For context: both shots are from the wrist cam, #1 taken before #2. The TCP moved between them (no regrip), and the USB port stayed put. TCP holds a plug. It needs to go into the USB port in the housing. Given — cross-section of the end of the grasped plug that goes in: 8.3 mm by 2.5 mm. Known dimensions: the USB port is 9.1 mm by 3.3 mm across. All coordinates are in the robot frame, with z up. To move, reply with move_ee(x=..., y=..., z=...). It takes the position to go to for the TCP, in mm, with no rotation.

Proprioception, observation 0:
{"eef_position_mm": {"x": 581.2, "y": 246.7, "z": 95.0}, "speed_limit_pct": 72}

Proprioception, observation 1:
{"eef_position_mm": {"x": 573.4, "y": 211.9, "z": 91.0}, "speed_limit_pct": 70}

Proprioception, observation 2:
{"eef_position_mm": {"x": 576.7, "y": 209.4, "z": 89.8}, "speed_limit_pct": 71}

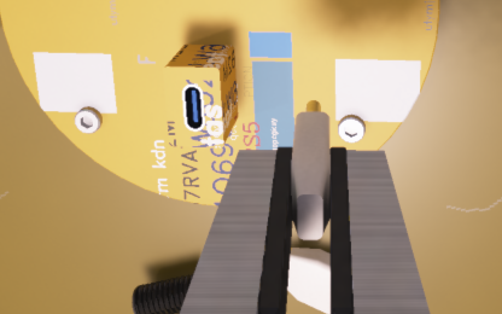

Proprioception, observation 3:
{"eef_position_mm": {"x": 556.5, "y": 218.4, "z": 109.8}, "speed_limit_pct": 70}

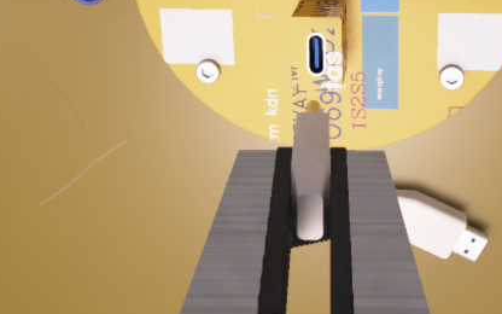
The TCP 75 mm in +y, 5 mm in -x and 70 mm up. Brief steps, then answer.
Now at {"x": 556.5, "y": 218.4, "z": 109.8}
Move by {"x": -5.0, "y": 75.0, "z": 70.0}
x: 556.5 - 5.0 = 551.5
y: 218.4 + 75.0 = 293.4
z: 109.8 + 70.0 = 179.8
So: move_ee(x=551.5, y=293.4, z=179.8)
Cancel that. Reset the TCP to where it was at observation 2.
move_ee(x=576.7, y=209.4, z=89.8)
